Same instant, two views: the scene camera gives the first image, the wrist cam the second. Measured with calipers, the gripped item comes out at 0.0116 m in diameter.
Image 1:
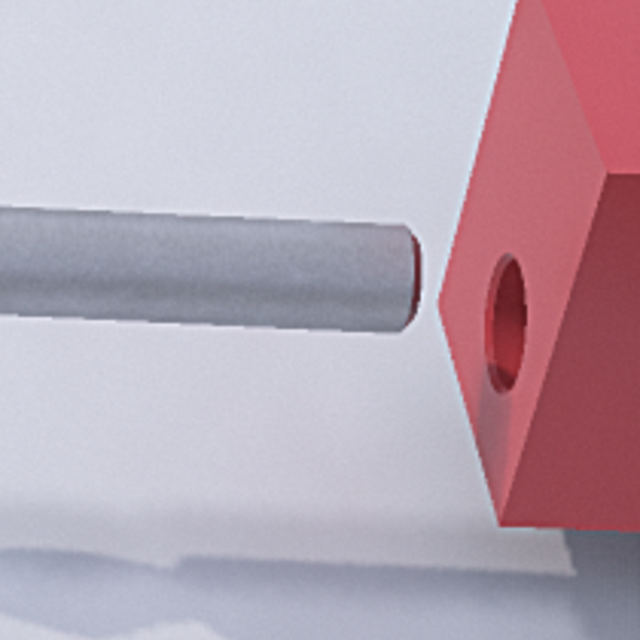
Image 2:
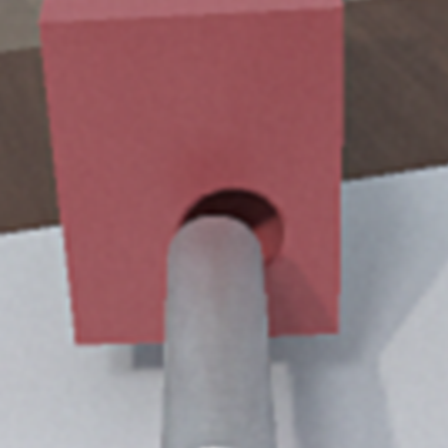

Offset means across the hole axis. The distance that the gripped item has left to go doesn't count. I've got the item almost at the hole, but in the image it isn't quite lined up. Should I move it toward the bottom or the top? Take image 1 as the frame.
bottom
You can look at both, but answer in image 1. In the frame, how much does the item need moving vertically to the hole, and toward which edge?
4.3 mm, toward the bottom edge
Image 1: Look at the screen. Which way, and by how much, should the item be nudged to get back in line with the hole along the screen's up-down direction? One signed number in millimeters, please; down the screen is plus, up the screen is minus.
+4.3 mm
